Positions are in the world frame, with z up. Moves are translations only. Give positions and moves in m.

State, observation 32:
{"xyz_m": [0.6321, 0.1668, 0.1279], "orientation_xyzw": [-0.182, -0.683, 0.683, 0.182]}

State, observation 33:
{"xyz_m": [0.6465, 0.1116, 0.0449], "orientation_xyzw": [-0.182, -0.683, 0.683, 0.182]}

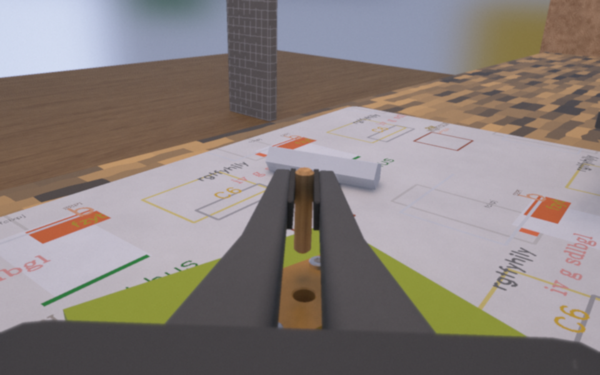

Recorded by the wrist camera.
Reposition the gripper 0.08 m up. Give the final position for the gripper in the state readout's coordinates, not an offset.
[0.6465, 0.1116, 0.1249]
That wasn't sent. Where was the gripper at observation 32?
[0.6321, 0.1668, 0.1279]
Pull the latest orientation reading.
[-0.182, -0.683, 0.683, 0.182]
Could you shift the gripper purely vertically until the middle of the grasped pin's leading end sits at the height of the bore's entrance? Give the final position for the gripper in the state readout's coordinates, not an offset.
[0.6465, 0.1116, 0.0337]
